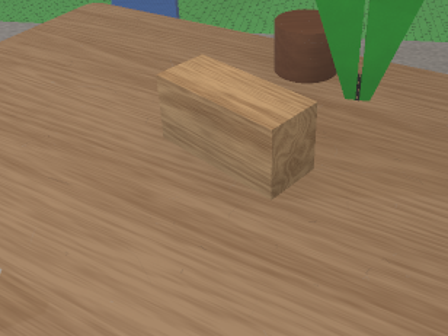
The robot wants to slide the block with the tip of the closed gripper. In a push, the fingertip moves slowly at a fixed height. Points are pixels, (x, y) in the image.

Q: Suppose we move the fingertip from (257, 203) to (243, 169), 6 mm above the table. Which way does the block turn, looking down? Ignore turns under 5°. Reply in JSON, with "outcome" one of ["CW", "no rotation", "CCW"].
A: {"outcome": "CCW"}
